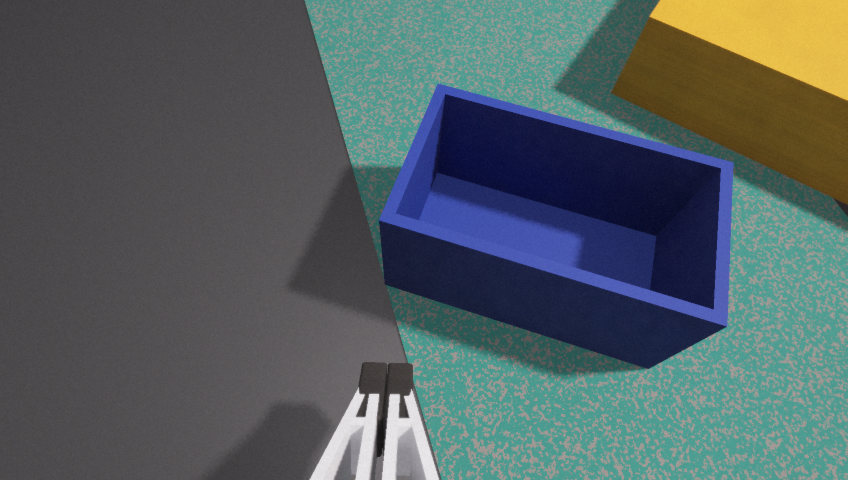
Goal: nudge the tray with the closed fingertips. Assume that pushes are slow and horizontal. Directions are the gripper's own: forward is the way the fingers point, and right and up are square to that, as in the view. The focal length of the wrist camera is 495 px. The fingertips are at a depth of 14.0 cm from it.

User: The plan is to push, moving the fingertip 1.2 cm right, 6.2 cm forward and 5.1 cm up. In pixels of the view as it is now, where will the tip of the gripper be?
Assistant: [431, 154]

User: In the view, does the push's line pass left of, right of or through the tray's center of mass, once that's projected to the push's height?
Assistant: Left of it

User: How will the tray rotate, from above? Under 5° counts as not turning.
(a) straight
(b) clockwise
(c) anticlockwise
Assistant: b

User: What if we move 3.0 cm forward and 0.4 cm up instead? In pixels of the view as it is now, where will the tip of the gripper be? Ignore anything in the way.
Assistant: [392, 314]

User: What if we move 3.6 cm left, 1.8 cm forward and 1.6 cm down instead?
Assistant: [281, 381]

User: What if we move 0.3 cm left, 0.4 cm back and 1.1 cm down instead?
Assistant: [374, 418]

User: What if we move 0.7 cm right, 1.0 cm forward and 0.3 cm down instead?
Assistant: [411, 367]

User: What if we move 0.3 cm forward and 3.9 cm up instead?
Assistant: [389, 249]

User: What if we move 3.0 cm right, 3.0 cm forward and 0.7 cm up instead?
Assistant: [482, 308]

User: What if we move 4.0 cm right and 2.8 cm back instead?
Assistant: [549, 463]
